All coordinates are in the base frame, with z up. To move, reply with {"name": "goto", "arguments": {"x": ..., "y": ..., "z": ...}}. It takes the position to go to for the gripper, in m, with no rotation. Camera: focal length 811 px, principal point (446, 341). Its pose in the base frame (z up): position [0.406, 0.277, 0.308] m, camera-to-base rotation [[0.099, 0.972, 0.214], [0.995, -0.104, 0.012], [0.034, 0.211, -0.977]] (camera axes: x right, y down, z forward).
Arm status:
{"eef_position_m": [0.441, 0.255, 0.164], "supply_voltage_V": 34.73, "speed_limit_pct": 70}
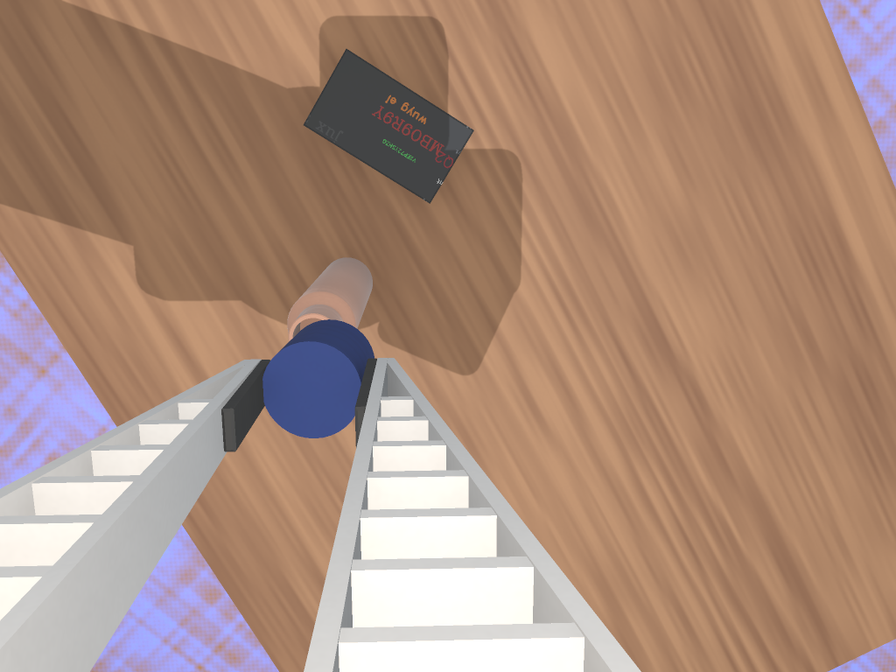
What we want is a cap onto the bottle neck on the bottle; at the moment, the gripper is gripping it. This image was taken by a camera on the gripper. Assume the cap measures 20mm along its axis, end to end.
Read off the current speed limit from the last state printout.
70%
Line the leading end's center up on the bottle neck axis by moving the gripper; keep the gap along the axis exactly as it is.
{"name": "goto", "arguments": {"x": 0.446, "y": 0.245, "z": 0.164}}
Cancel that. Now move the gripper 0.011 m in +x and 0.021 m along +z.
{"name": "goto", "arguments": {"x": 0.452, "y": 0.255, "z": 0.185}}
